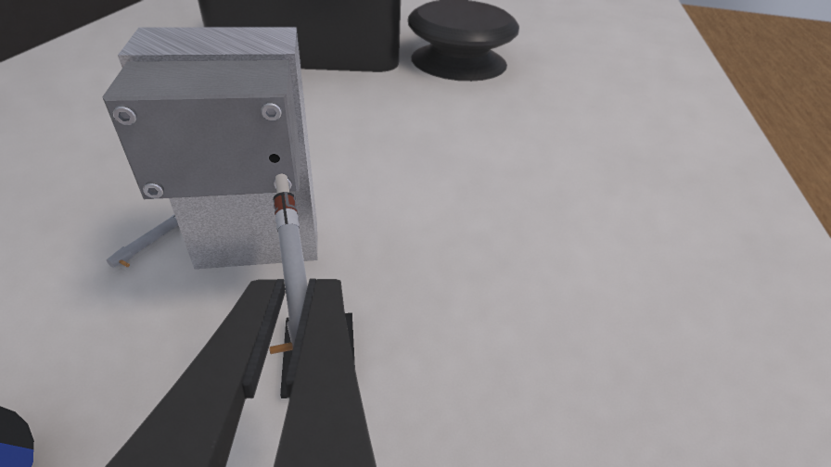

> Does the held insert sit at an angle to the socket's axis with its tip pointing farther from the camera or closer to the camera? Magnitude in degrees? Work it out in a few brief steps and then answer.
Tip at [281, 177]
30 mm back along its center line: [292, 258]
If it were straight, that would be at [276, 242]
The difference has a component of 17.3 px farther from the camera
At about 2.68 px/mm, that's 17.3 / 2.68 = 6.5 mm
Its back end leans asin(6.5 / 30) = 13° that way, so its tip points closer to the camera
Answer: closer, 13°
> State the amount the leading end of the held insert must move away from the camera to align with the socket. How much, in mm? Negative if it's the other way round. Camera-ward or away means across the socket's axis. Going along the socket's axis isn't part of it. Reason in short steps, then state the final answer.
Tip at [281, 177], socket at [274, 158]
Gap along the axis ≈ 27.9 mm
Pushed straight in, it lands at [284, 132]
Its miss has a component of 27.4 px closer to the camera
Scale that way ≈ 2.39 px/mm
Offset = 27.4 / 2.39 = 11.5 mm
Answer: 11.5
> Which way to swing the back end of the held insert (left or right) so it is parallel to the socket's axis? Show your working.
Tip at [281, 177]
30 mm back along its center line: [292, 258]
If it were straight, that would be at [276, 242]
The difference has a component of 18.4 px right
At about 3.81 px/mm, that's 18.4 / 3.81 = 4.8 mm
Its back end leans asin(4.8 / 30) = 9° that way, so its tip points left
Answer: left
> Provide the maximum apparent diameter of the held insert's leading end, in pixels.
12 px
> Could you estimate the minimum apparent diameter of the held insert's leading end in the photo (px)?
8 px
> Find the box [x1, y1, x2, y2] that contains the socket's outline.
[268, 153, 280, 162]
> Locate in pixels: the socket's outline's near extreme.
[274, 153]
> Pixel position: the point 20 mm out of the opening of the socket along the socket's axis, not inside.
[271, 190]
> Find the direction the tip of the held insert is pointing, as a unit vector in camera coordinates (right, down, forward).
[-0.25, -0.81, 0.53]
